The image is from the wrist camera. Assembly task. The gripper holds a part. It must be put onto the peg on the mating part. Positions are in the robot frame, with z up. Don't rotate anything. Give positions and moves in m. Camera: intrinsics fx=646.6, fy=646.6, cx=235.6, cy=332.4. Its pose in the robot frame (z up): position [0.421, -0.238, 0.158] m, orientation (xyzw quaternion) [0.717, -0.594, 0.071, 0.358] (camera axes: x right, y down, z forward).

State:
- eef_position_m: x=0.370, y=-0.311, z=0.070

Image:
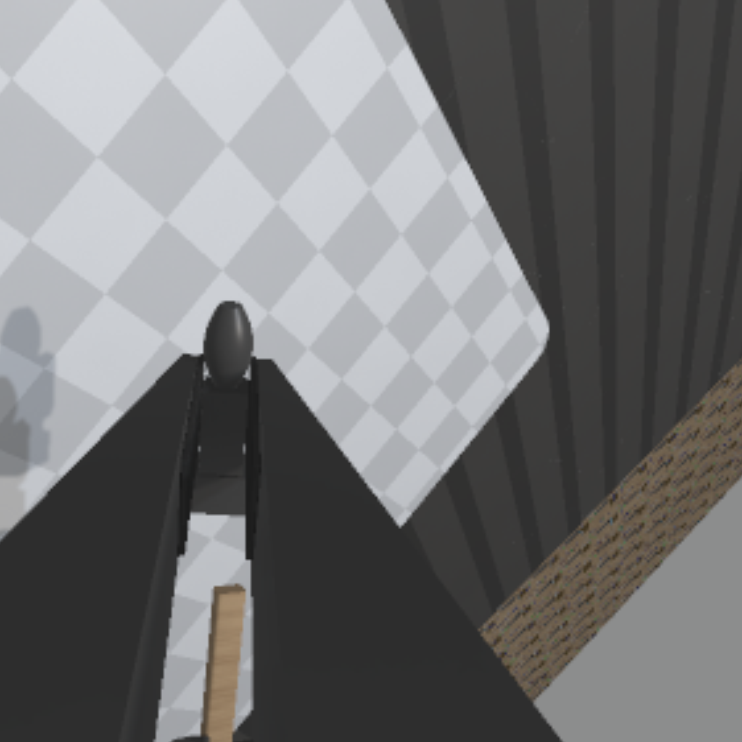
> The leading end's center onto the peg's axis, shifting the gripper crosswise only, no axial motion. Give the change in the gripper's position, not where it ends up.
x=0.002, y=-0.001, z=0.005

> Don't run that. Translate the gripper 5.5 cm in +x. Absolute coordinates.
x=0.425, y=-0.311, z=0.070
